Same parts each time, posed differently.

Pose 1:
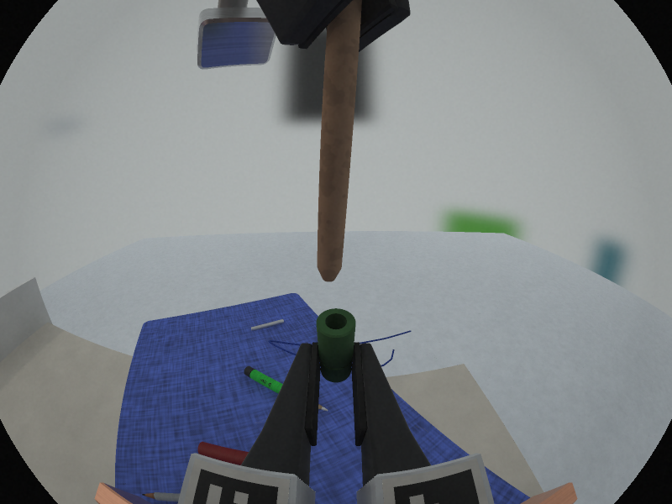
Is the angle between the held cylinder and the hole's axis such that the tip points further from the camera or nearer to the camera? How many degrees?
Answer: Further, 1°
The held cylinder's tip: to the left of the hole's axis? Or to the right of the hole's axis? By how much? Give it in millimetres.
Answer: Left, 1.4 mm
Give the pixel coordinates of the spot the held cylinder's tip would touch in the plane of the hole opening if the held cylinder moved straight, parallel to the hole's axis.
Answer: (330, 329)
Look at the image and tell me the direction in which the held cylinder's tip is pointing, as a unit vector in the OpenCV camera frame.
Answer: [-0.06, 0.84, 0.54]
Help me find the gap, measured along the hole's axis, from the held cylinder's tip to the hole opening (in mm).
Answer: 15.1 mm

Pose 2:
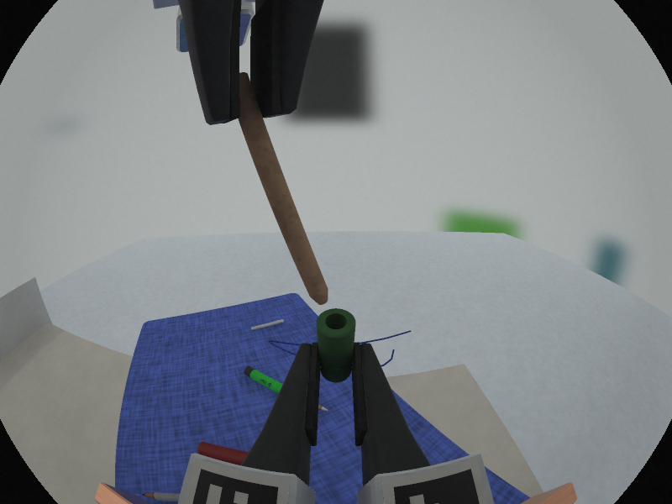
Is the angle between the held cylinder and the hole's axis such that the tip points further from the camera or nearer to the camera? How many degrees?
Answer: Nearer, 8°
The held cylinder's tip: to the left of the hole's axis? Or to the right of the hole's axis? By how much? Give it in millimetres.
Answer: Left, 3.0 mm
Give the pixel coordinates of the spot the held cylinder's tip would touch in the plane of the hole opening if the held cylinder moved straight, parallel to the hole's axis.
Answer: (323, 315)
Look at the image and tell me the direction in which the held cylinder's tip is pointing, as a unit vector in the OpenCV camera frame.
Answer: [0.31, 0.87, 0.39]
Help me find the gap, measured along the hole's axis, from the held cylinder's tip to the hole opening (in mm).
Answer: 4.7 mm

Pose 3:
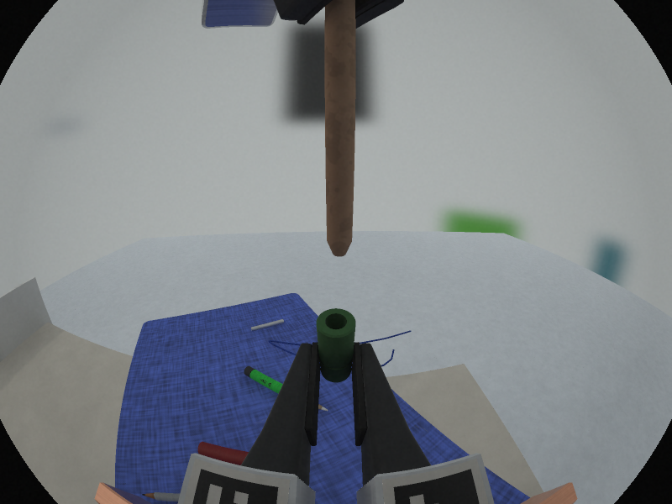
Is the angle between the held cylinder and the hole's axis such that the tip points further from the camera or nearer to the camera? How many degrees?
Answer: 0°
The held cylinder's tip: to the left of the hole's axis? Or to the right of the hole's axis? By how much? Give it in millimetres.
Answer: Right, 0.6 mm
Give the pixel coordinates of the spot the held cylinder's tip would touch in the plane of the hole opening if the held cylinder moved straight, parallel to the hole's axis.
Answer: (338, 324)
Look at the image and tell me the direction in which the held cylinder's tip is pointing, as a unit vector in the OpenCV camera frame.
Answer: [0.00, 0.85, 0.52]
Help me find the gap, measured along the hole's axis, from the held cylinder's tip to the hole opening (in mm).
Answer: 19.6 mm

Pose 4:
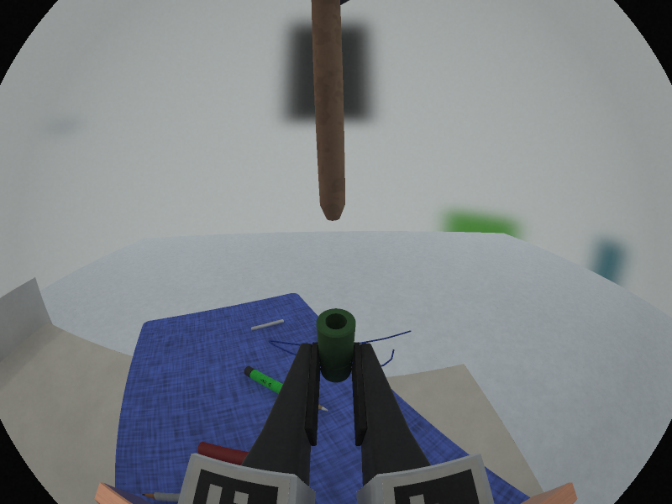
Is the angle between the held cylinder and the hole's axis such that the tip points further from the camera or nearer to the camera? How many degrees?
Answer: Further, 1°
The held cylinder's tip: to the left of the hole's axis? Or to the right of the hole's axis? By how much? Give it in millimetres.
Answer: Left, 0.5 mm
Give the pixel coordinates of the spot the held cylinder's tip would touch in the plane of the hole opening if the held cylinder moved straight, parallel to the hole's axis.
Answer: (333, 316)
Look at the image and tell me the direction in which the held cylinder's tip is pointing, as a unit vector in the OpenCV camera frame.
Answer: [0.03, 0.84, 0.53]
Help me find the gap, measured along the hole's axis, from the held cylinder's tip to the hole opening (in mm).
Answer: 25.5 mm

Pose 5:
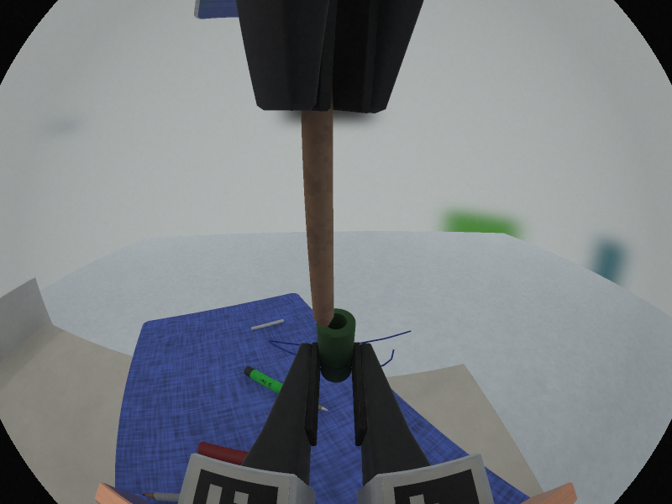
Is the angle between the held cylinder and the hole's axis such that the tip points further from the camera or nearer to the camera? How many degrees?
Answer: 0°
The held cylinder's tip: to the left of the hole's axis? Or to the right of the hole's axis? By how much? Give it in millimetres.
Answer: Left, 2.8 mm
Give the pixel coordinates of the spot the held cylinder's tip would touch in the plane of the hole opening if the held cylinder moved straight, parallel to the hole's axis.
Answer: (324, 329)
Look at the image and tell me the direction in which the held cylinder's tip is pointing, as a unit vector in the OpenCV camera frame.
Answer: [0.00, 0.85, 0.52]
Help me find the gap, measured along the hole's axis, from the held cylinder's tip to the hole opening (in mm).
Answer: 2.4 mm

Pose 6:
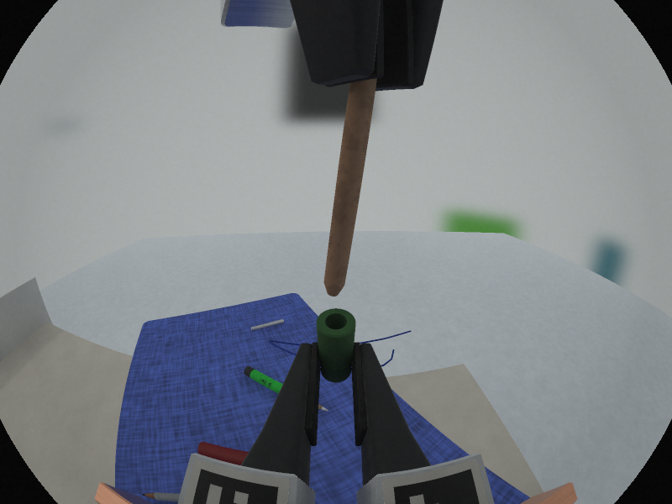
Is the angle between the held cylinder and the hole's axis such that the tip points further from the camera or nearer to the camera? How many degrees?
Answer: Nearer, 6°
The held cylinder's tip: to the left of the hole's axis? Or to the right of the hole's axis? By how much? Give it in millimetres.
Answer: Left, 0.7 mm
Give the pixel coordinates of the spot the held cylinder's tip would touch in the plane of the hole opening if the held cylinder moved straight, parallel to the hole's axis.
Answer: (333, 318)
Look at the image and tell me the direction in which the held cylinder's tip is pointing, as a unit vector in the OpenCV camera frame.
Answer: [-0.13, 0.89, 0.43]
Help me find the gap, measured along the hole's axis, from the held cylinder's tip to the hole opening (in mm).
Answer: 8.2 mm

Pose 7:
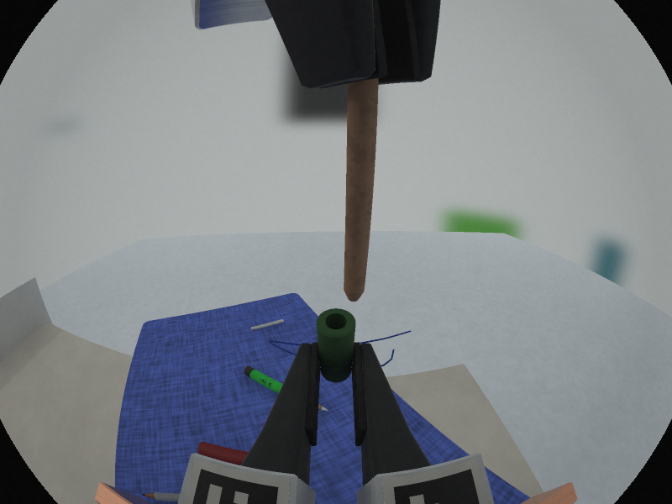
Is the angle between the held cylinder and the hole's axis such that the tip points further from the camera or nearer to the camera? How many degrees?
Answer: Further, 3°
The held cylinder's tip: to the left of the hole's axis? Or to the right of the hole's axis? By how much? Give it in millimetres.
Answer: Right, 3.8 mm
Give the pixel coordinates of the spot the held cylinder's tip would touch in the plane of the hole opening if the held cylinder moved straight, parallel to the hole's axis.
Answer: (352, 318)
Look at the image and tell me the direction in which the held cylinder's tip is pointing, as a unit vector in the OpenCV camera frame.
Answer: [0.00, 0.83, 0.56]
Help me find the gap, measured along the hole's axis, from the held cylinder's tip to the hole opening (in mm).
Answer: 6.8 mm
